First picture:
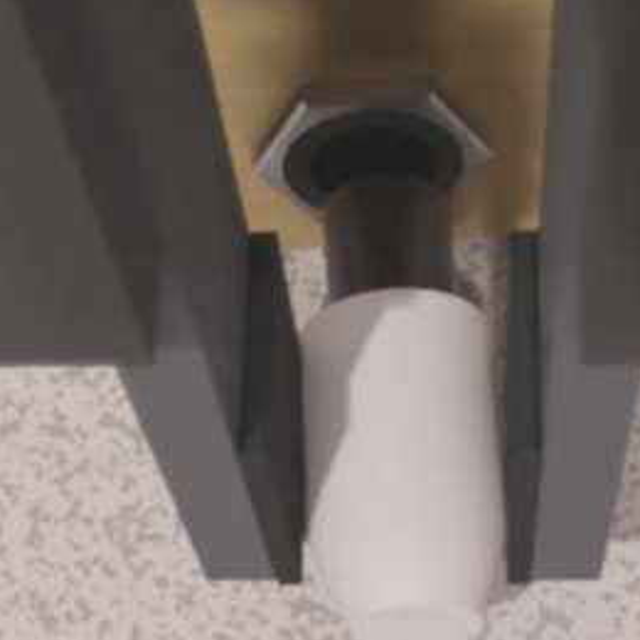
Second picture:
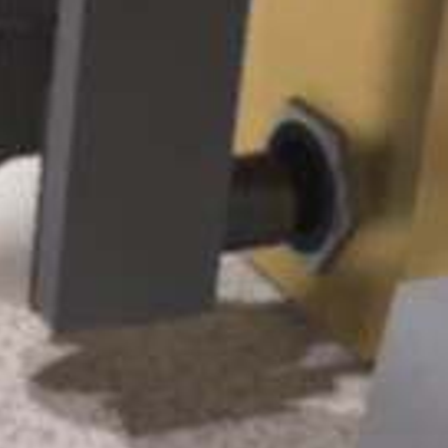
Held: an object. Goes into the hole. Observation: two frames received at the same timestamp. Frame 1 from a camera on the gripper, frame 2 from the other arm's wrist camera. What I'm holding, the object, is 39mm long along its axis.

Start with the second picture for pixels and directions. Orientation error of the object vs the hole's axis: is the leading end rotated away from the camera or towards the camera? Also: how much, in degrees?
0°
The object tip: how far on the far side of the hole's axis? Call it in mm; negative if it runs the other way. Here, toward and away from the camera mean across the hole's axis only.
-0.5
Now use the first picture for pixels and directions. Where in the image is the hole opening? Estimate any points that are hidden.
[373, 166]
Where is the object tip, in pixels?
[385, 196]
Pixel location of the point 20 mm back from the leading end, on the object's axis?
[400, 404]
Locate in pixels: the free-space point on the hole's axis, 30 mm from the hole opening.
[396, 483]
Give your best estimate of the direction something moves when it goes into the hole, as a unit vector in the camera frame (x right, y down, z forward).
[-0.08, -0.94, 0.34]
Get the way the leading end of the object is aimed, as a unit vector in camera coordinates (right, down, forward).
[-0.08, -0.94, 0.34]
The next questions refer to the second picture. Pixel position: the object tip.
[281, 196]
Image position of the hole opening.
[298, 186]
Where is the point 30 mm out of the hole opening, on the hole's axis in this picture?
[64, 221]
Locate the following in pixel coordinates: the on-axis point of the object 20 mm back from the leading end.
[126, 219]
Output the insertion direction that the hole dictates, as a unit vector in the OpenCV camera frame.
[0.87, -0.04, 0.49]
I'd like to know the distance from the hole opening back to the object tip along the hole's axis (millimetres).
2.8
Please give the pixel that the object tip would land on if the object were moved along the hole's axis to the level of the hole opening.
[301, 193]
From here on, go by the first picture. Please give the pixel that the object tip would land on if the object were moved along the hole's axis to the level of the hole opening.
[383, 169]
